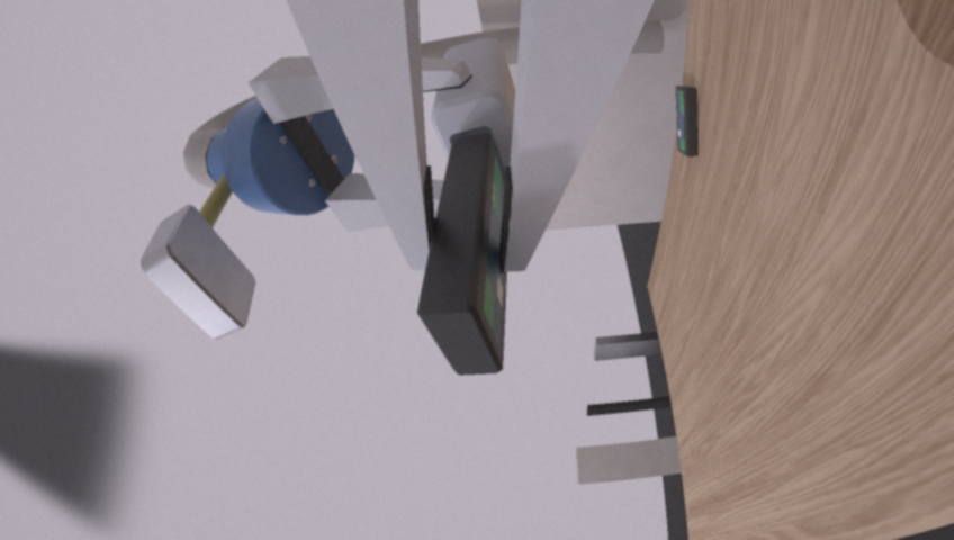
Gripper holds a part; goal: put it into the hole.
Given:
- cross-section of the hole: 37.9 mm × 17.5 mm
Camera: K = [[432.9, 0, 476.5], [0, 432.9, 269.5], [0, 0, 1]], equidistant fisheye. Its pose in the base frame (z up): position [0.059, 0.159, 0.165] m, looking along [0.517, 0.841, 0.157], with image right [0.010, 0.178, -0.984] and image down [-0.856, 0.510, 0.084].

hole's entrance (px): [482, 168]
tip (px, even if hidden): [482, 170]
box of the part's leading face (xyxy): [455, 133, 507, 203]
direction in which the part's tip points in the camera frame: [0.07, -0.76, 0.65]
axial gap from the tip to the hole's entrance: 2.6 mm
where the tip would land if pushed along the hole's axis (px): [482, 167]
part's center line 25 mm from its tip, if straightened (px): [481, 210]
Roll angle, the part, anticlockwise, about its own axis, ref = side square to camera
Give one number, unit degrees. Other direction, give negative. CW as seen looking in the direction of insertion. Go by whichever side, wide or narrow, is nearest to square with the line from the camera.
19
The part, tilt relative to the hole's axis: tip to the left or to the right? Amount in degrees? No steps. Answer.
3° right
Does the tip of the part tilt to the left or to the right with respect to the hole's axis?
right
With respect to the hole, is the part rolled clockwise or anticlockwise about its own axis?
clockwise
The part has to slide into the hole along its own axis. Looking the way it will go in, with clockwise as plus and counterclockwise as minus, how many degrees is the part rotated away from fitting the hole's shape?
+2°
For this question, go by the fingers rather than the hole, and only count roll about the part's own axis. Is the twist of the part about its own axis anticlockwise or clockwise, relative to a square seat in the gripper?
anticlockwise
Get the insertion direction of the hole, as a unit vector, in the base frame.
[0.98, 0.18, 0.02]
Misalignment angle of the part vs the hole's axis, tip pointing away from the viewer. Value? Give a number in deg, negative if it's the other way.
-1
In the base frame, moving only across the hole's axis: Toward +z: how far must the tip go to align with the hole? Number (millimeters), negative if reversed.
0.1
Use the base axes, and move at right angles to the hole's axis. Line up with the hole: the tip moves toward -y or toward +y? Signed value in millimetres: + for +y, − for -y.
0.4
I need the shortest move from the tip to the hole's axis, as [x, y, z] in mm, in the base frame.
[-0.1, 0.4, 0.1]
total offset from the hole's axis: 0.4 mm
